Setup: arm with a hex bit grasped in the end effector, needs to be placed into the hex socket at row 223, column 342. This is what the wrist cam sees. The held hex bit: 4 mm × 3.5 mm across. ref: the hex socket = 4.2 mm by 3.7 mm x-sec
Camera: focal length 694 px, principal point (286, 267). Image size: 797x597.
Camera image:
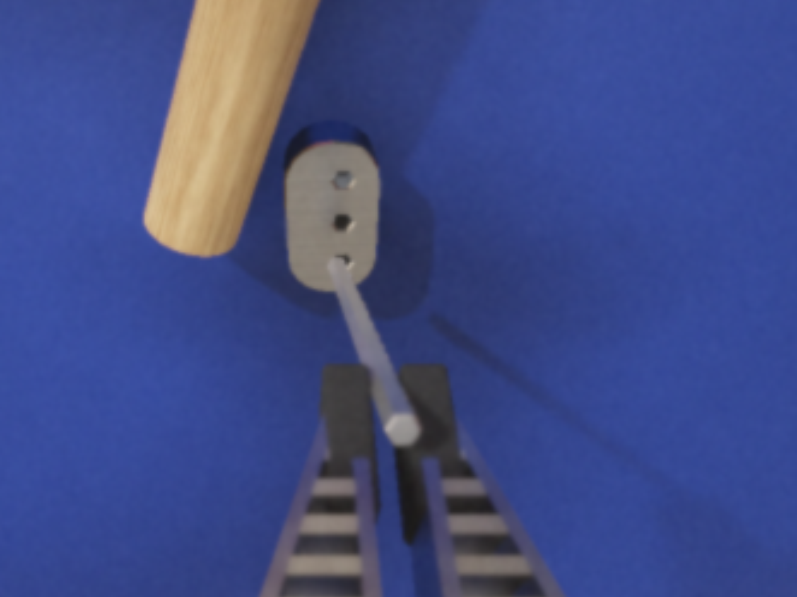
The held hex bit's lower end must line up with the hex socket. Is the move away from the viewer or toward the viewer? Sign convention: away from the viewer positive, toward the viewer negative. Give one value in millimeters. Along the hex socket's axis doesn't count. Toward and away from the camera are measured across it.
-5

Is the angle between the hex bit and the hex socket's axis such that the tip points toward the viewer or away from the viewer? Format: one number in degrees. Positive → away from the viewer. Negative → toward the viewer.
+21

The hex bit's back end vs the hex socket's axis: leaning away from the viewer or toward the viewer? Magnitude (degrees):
Toward, 21 degrees

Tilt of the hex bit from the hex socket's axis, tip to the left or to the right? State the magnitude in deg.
Left, 4 degrees

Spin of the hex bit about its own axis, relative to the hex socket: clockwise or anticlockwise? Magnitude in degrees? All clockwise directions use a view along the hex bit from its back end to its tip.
Can't tell exactly from this view: somewhere between 22 degrees clockwise and 14 degrees anticlockwise. I'd look again from closer, or from another side.

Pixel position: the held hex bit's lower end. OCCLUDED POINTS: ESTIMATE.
(336, 265)

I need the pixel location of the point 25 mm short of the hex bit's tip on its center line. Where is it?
(351, 300)

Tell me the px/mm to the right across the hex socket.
4.7

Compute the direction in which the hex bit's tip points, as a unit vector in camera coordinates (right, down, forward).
[-0.03, -0.25, 0.97]

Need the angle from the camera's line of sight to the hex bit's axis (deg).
15 degrees

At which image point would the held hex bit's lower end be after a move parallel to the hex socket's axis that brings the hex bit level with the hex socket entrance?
(334, 243)
